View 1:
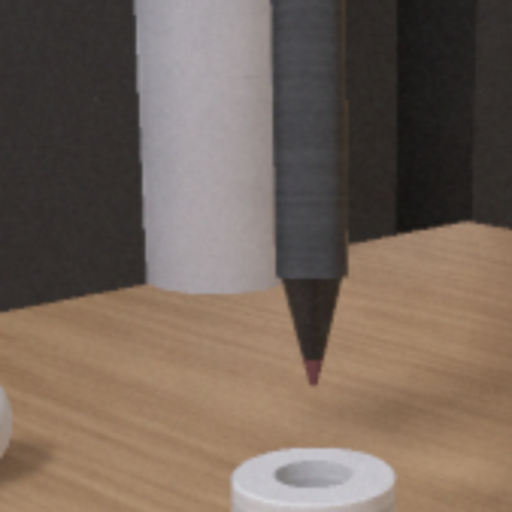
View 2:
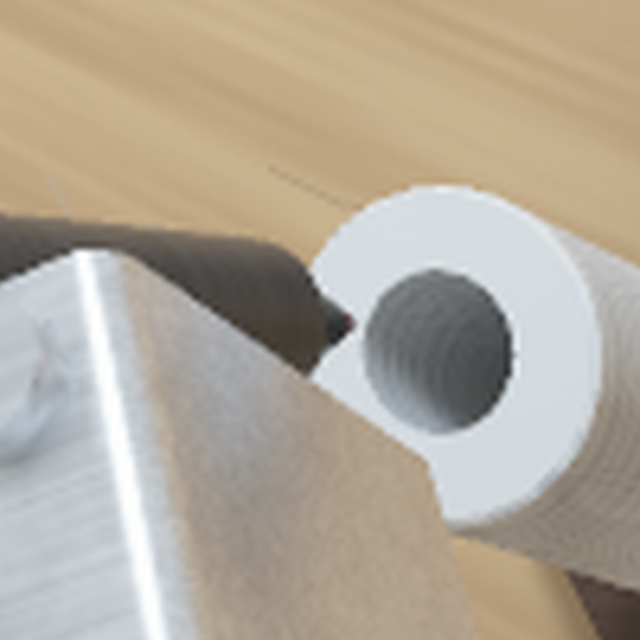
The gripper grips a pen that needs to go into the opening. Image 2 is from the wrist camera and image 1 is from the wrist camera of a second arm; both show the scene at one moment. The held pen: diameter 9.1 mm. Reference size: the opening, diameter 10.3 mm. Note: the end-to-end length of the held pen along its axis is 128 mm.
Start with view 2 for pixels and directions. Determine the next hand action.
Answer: Tilt the pen's back end 8° up in the image and 7° away from the camera, pivoting on its leading end. Then slide it straight in.
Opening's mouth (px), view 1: (313, 474)
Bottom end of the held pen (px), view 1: (313, 385)
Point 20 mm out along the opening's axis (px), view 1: (312, 323)
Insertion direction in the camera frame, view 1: [-0.01, 0.95, 0.32]
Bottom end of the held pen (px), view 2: (350, 324)
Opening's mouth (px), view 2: (436, 351)
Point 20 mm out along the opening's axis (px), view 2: (281, 288)
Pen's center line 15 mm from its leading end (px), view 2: (242, 319)
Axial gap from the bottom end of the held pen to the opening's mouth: 11.7 mm
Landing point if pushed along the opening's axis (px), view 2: (438, 359)
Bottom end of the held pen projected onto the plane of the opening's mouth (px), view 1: (314, 472)
